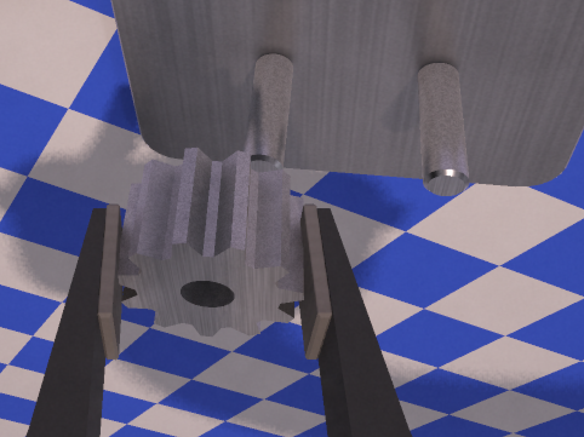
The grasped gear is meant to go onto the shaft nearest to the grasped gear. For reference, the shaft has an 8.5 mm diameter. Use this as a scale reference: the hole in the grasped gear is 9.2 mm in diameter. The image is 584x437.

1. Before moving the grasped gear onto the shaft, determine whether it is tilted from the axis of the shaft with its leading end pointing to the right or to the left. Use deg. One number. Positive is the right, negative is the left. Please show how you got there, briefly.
Leading end at (216, 201)
10 mm back along its center line: (211, 248)
If it were straight, that would be at (207, 248)
The difference has a component of 3.6 px to the right
At about 5.68 px/mm, that's 3.6 / 5.68 = 0.6 mm
Its rear end leans asin(0.6 / 10) = 3° that way, so its leading end points to the left
Answer: -3

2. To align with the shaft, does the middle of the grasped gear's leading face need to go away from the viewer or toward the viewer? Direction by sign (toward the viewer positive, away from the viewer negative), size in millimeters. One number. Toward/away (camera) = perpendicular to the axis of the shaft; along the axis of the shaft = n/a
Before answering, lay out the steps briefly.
Leading end at (216, 201), shaft at (261, 170)
Gap along the axis ≈ 12.2 mm
Pushed straight on, it lands at (224, 149)
Its miss has a component of 15.4 px toward the viewer
Scale that way ≈ 2.98 px/mm
Offset = 15.4 / 2.98 = 5.2 mm
Answer: -5.2

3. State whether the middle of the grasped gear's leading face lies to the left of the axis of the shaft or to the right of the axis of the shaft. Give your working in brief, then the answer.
Leading end at (216, 201), shaft at (261, 170)
Gap along the axis ≈ 12.2 mm
Pushed straight on, it lands at (224, 149)
Its miss has a component of 39.3 px to the left
Scale that way ≈ 5.06 px/mm
Offset = 39.3 / 5.06 = 7.8 mm
Answer: Left

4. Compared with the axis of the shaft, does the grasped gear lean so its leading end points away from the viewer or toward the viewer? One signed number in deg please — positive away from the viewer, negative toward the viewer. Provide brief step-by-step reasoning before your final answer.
If it were straight, the grasped gear would be seen about 57° from end-on
It's seen about 56° from end-on
Its rear end leans 57 - 56 = 1° toward the viewer, so its leading end points away from the viewer
Answer: 1

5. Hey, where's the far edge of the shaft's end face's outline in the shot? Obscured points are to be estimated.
(259, 180)

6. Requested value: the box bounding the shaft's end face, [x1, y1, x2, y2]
[244, 160, 278, 180]

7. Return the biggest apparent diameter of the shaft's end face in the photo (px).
34

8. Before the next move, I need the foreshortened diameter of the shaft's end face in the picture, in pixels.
20

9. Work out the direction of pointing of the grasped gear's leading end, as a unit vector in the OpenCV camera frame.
[0.11, -0.72, 0.69]
